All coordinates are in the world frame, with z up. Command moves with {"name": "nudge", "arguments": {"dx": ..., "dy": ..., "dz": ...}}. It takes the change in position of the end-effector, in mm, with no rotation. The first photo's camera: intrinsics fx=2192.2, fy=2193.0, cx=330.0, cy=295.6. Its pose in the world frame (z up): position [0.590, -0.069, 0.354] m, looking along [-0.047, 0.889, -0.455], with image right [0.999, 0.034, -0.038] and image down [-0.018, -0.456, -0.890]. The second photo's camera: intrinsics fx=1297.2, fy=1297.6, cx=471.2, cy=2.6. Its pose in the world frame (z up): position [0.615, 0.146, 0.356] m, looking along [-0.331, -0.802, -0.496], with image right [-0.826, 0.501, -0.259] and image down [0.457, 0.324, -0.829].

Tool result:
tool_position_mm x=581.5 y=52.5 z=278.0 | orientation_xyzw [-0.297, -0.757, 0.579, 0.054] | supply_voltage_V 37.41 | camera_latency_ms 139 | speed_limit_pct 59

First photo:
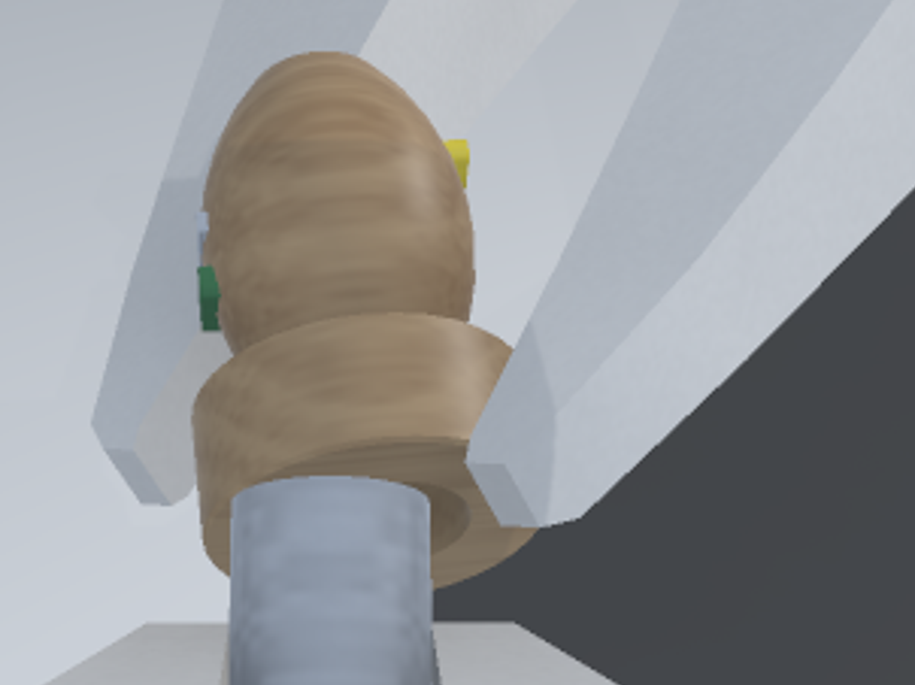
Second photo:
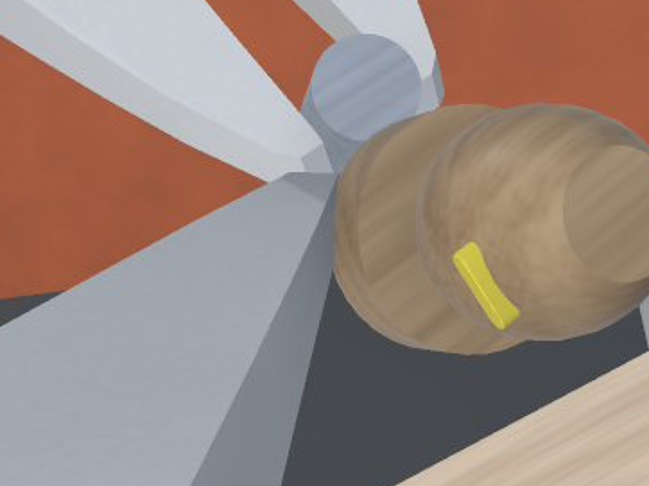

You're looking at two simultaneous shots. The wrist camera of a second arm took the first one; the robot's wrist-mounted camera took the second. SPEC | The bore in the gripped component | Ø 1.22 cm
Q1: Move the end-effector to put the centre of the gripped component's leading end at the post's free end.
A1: {"name": "nudge", "arguments": {"dx": -2.2, "dy": -13.0, "dz": 10.1}}
